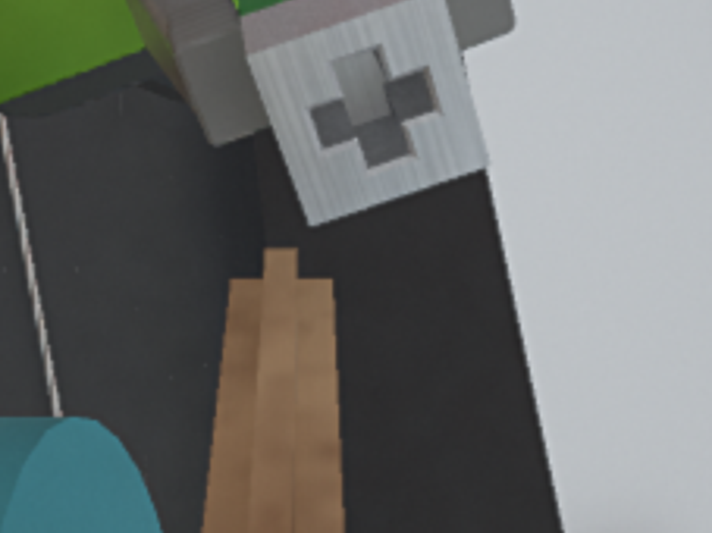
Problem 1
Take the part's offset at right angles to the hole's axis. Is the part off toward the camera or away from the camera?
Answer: away from the camera
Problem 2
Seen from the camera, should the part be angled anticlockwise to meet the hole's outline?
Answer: Yes
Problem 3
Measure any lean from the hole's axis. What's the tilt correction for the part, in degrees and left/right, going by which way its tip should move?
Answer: 6° left
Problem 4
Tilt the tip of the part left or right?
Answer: Left
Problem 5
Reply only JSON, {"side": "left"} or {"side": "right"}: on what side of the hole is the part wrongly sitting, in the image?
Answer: {"side": "left"}
